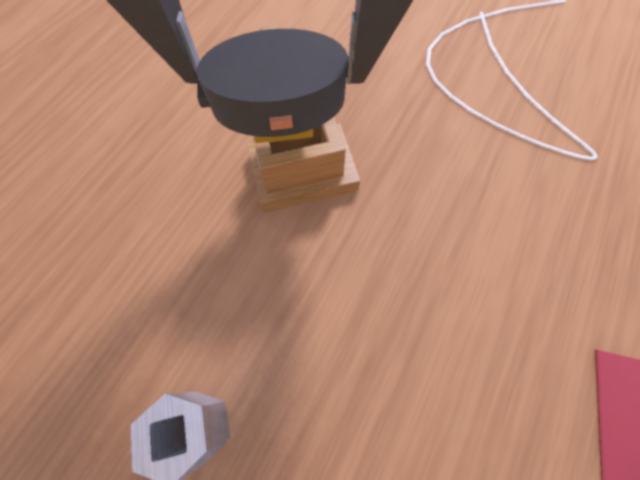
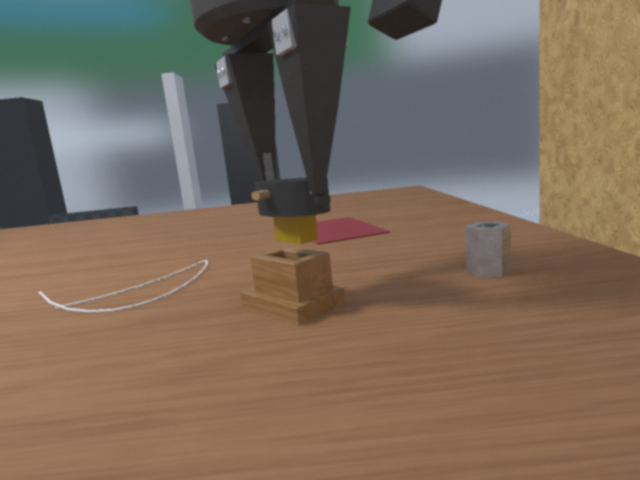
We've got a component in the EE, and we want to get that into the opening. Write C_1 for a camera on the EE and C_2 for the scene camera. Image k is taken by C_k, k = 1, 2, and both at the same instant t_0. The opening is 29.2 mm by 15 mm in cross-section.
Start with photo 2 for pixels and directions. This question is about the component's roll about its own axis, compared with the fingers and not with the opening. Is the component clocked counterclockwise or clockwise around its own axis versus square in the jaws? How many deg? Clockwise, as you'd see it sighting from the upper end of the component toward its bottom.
Counterclockwise, 8°

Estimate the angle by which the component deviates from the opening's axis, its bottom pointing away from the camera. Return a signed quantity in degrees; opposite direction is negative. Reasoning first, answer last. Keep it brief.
If it were straight, the component would be seen about 78° from end-on
It's seen about 80° from end-on
Its upper end leans 80 - 78 = 2° away from the camera, so its bottom points toward the camera
Answer: -2

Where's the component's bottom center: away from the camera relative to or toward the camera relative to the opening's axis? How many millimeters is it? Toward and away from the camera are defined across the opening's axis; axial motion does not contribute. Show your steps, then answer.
Photo 2: bottom at (296, 240), opening at (289, 254)
Photo 1: bottom at (283, 129), opening at (296, 135)
Let g be the gap along the axis, d the offset away from photo 2's camera, and s the offset to the right in photo 2
s ≈ 5.9 mm
In photo 2 it looks 8.1 mm out along the axis: 0.97 g + 0.23 d = 8.1
In photo 1 it looks -6.1 mm across the axis (right is positive): 0.84 d - 0.54 s = -6.1
Solving: g = 9.2 mm, d = -3.5 mm
Answer: Toward, 3.5 mm

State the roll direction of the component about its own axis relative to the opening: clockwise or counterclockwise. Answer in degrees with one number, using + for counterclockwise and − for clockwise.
-6

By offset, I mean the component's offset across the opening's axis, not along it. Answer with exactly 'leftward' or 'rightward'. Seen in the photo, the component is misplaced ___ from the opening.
rightward
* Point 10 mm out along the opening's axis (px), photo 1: (294, 122)
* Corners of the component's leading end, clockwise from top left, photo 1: (255, 122), (308, 116), (311, 137), (257, 143)
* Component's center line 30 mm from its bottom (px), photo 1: (275, 80)
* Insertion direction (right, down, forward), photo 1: [0.02, 0.38, 0.92]
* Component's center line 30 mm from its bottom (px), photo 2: (291, 193)
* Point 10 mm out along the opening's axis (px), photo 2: (287, 239)
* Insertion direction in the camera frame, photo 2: [0.10, 0.97, 0.21]
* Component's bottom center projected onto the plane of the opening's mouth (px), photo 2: (298, 254)
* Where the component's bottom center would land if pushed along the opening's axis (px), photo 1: (285, 141)

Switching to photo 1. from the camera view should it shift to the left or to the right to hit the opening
to the right
